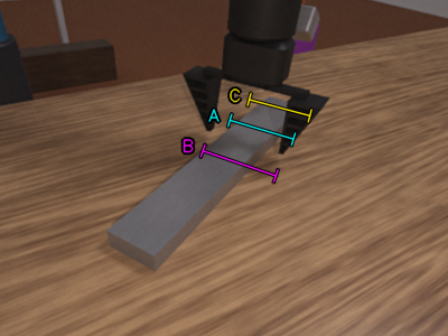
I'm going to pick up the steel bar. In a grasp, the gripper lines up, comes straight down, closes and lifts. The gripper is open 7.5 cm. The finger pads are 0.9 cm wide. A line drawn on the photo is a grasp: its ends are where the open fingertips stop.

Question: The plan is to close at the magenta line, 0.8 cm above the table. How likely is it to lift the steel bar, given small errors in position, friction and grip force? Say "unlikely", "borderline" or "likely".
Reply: likely
